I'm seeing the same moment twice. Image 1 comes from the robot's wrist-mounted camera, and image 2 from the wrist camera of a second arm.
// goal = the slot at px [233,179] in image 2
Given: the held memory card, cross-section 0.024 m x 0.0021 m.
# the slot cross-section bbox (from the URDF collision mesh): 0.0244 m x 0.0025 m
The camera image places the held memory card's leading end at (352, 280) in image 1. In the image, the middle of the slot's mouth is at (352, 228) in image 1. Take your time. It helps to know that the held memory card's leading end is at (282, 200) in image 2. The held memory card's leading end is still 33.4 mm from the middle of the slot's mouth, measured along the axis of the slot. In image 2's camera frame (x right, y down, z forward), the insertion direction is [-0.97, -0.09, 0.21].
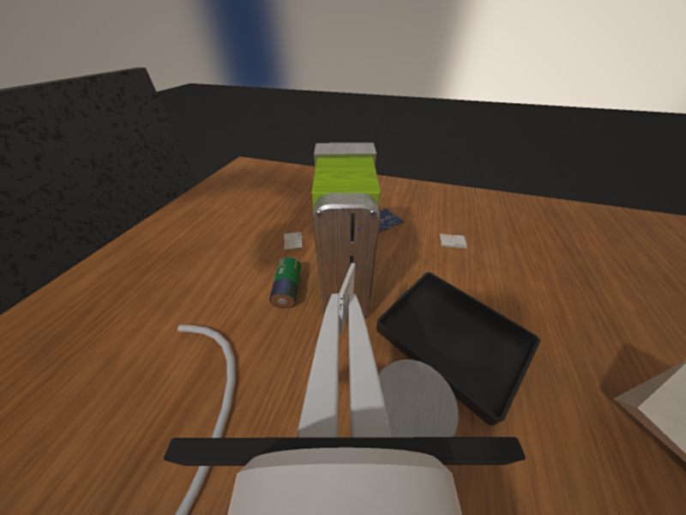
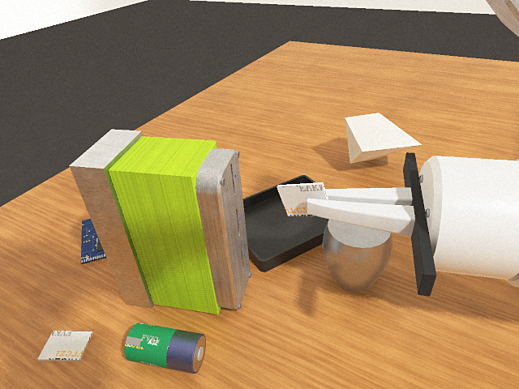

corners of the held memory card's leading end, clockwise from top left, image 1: (351, 262), (355, 263), (353, 297), (349, 296)
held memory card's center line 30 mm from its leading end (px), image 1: (341, 311)
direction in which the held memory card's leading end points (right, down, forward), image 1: [0.21, -0.43, 0.88]
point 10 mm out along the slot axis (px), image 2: (247, 180)
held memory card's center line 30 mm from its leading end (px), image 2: (324, 199)
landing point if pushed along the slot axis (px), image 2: (234, 196)
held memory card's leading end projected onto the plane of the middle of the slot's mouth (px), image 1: (350, 244)
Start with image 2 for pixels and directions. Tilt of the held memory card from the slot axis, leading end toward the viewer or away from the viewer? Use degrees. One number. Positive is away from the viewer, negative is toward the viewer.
+21
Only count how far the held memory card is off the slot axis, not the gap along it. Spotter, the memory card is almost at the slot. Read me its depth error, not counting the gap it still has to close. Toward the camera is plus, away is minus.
-7 mm
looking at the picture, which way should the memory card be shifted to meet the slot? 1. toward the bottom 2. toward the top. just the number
2
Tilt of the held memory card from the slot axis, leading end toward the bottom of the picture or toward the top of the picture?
down
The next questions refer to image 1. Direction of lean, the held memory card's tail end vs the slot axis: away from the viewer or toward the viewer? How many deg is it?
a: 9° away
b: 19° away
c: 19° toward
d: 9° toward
c
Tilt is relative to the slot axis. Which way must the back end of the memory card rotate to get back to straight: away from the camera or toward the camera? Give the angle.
Away from the camera, 19°
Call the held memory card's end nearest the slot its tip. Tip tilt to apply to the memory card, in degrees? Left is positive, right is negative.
+11°
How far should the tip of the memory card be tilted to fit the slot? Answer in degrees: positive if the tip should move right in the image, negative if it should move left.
-11°
